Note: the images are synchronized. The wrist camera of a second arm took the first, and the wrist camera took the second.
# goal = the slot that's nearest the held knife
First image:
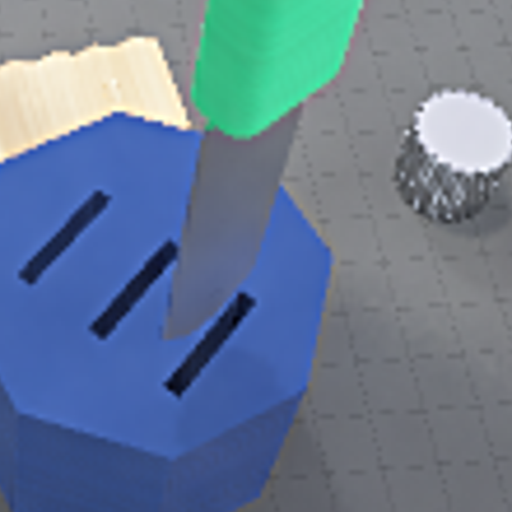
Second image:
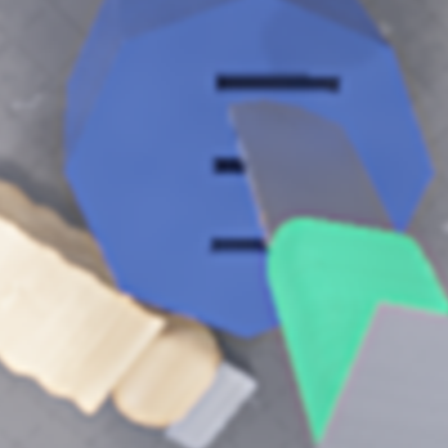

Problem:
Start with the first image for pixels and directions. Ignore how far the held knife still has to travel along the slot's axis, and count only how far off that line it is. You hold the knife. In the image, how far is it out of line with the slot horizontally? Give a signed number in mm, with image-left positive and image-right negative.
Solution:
+2.5 mm
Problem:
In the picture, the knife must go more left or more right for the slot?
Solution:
More right
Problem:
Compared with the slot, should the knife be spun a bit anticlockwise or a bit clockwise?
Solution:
anticlockwise
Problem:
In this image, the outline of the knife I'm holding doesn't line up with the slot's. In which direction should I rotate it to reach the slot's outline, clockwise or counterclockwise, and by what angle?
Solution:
Counterclockwise, 10°.
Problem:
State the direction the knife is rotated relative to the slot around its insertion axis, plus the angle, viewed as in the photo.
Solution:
clockwise, 10°
